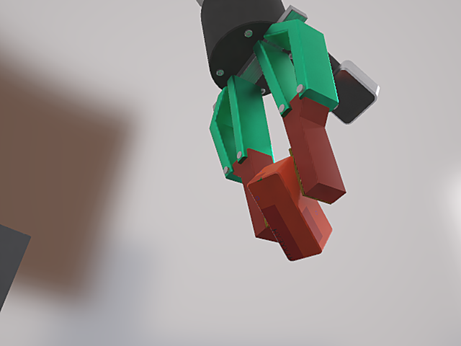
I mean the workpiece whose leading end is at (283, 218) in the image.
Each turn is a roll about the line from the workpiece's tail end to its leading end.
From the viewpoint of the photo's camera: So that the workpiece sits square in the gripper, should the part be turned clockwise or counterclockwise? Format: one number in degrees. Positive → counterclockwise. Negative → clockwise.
19
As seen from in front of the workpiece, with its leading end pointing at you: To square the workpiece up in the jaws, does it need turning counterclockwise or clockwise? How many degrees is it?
19° counterclockwise
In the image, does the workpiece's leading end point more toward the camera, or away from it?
toward
